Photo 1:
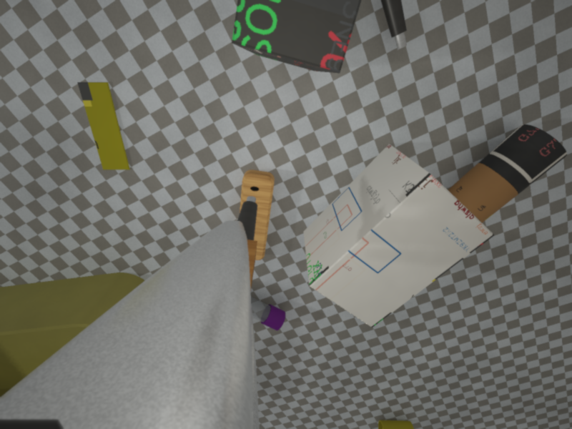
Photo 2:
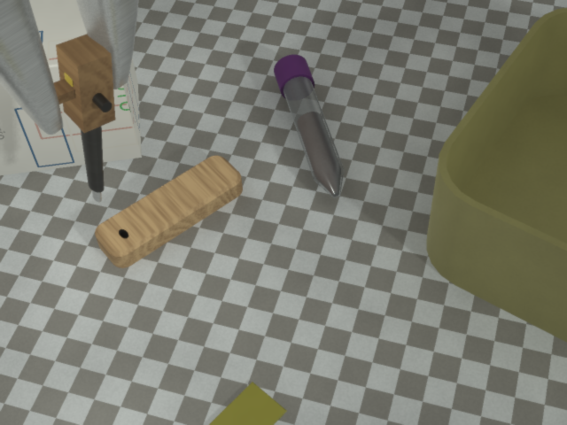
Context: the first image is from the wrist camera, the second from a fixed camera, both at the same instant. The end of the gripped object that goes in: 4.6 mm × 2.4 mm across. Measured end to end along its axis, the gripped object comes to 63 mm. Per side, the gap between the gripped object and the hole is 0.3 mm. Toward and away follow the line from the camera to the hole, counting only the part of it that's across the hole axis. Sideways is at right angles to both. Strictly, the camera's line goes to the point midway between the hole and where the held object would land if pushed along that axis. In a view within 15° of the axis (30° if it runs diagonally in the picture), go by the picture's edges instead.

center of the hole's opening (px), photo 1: [254, 188]
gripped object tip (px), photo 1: [251, 198]
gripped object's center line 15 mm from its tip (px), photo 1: [247, 216]
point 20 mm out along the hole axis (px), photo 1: [251, 203]
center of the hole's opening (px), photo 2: [123, 233]
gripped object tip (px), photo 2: [97, 198]
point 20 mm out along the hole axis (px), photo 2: [113, 200]
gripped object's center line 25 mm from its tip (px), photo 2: [92, 144]
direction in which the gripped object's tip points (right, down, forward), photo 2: [-0.09, 0.69, 0.72]
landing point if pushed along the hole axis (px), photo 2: [111, 240]
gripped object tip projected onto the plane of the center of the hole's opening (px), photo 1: [256, 180]

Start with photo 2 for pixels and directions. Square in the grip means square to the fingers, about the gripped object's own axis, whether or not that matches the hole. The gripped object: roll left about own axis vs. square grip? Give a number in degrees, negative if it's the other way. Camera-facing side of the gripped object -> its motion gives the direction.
8

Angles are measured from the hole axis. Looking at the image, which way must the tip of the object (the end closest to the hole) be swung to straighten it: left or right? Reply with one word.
right

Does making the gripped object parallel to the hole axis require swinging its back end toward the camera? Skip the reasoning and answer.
yes

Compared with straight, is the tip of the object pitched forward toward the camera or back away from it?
The tip is pitched forward toward the camera.

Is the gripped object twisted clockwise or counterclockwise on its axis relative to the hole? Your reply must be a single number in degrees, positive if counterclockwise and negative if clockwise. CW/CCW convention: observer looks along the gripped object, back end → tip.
0
